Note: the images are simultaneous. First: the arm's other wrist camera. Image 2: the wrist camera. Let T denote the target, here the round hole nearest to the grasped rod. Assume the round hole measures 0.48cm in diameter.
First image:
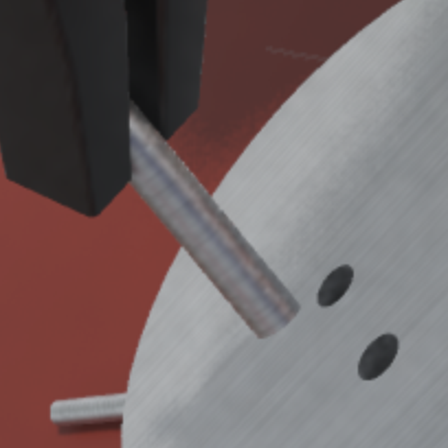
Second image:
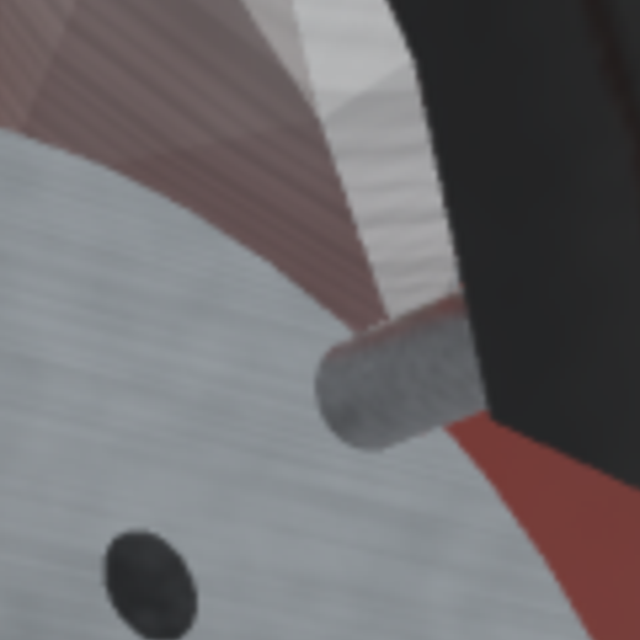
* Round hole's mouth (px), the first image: x=378, y=356
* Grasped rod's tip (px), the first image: x=278, y=320
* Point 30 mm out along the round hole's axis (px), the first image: x=115, y=166
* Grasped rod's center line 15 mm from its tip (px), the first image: x=165, y=184
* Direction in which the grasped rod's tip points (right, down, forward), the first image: [0.64, 0.76, 0.13]
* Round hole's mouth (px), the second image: x=150, y=586
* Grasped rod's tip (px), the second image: x=365, y=394
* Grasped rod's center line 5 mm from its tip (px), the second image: x=434, y=365
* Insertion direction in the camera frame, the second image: [-0.68, 0.37, 0.63]
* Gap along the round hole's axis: 11.6 mm
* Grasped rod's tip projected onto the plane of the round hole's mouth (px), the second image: x=172, y=503
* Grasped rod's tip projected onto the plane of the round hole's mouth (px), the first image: x=378, y=392
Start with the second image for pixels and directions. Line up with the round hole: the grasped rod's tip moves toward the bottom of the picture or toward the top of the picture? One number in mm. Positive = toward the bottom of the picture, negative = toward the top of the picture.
2.5
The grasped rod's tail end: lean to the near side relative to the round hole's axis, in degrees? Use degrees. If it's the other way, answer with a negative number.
16
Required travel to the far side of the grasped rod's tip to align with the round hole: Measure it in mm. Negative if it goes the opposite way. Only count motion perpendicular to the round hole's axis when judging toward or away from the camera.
-3.4
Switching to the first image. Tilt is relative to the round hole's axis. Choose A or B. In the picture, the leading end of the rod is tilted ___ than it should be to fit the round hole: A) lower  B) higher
A
